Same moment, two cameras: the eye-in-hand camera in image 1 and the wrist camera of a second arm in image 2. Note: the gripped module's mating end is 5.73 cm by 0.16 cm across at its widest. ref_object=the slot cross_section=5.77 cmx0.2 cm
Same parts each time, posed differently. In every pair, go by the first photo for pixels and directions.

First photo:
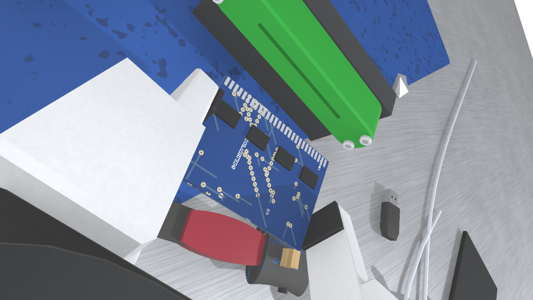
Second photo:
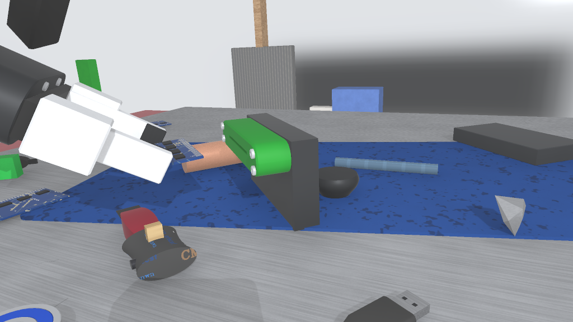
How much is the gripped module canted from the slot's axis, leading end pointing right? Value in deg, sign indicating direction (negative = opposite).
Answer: -4.4
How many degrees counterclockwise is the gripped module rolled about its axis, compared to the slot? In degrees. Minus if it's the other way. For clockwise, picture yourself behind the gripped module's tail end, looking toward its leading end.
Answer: 0.0
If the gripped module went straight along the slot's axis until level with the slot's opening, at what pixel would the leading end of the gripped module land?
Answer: (307, 76)

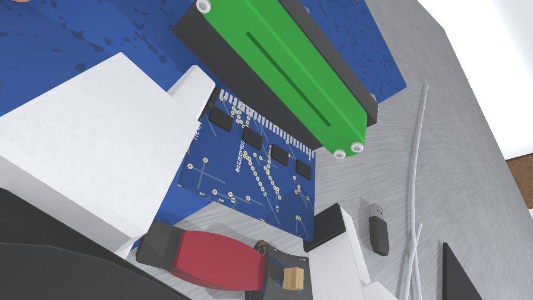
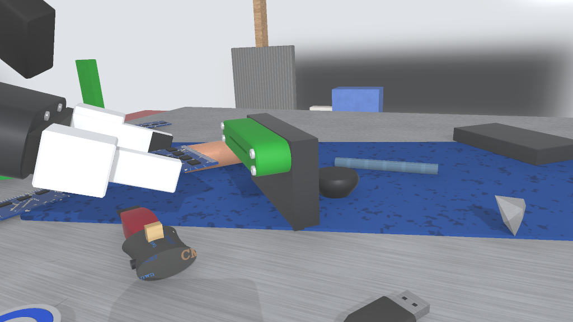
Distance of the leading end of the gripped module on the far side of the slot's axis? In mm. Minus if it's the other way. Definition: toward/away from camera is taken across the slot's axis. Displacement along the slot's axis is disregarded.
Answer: 3
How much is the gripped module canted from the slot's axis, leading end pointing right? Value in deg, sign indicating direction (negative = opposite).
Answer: -13.0
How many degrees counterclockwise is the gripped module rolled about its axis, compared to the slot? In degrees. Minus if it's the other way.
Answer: -0.1
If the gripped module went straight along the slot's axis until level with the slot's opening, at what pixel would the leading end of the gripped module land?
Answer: (284, 86)

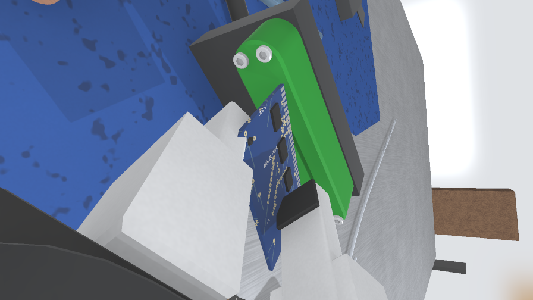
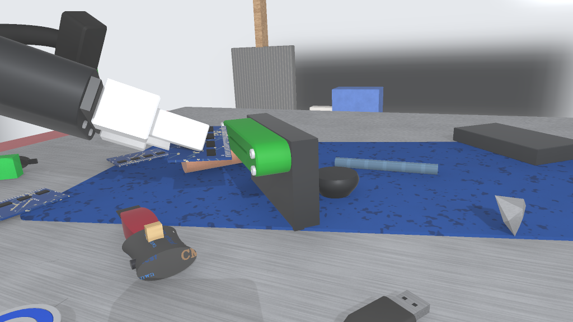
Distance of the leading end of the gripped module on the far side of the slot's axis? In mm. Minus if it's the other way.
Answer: -6
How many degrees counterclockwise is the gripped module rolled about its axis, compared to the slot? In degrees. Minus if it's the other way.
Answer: -10.5
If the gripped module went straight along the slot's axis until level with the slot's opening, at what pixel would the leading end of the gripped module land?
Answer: (296, 141)

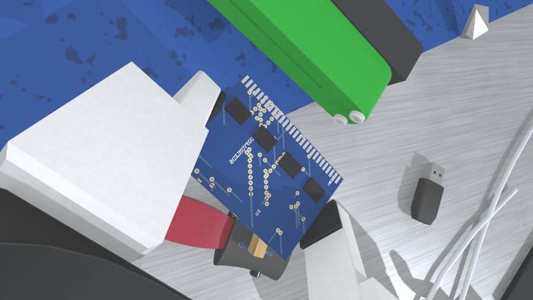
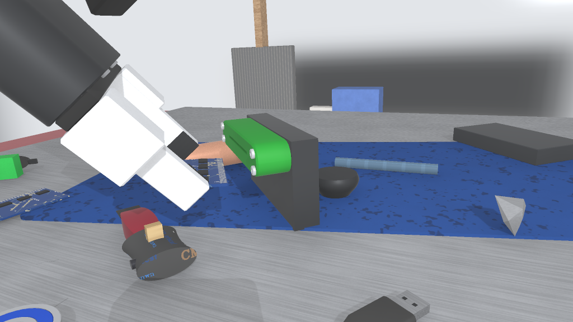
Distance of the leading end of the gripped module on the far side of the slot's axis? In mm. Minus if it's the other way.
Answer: 15
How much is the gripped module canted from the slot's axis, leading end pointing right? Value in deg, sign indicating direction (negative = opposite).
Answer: 6.7
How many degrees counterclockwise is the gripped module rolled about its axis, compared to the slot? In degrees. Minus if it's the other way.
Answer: 1.3
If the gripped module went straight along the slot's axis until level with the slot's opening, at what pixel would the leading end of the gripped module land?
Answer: (317, 98)

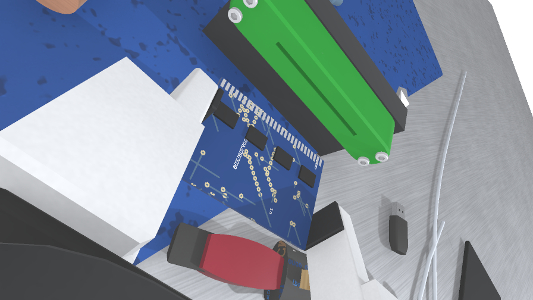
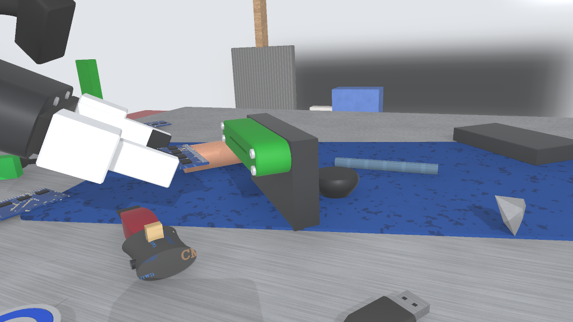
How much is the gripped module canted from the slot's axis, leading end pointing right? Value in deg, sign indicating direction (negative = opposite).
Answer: -6.6
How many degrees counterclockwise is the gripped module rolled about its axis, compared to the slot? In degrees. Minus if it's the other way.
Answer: 0.0
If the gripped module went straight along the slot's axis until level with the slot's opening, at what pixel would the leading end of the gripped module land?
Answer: (298, 84)
